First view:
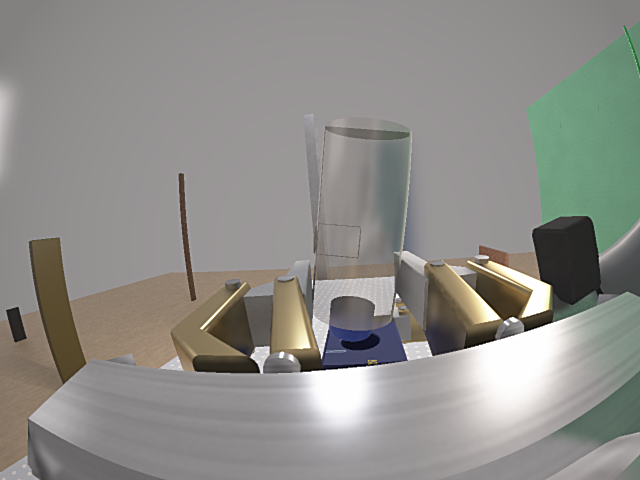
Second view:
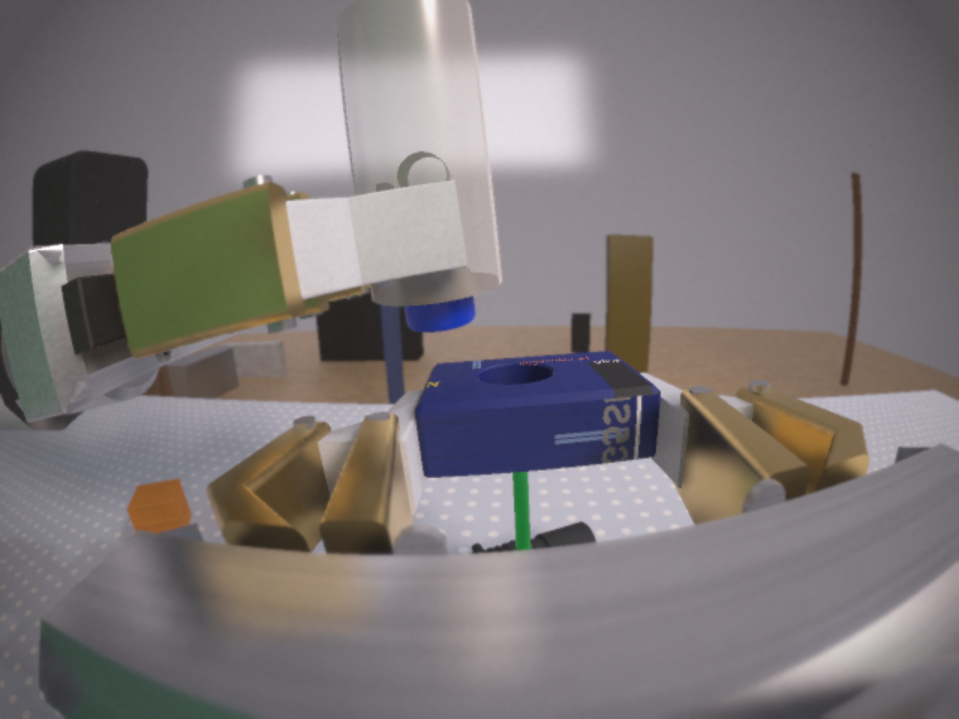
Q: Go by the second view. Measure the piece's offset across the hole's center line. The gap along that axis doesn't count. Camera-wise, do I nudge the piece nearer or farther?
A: nearer

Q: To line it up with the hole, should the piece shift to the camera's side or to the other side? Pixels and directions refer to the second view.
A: the camera's side

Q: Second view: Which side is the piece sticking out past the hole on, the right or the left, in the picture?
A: left

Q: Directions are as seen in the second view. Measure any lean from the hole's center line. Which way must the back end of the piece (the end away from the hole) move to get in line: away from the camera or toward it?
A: Away from the camera

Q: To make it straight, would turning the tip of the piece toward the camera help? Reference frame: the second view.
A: Yes

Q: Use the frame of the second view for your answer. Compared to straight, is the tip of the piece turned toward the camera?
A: No

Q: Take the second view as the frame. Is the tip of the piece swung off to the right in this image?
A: Yes.
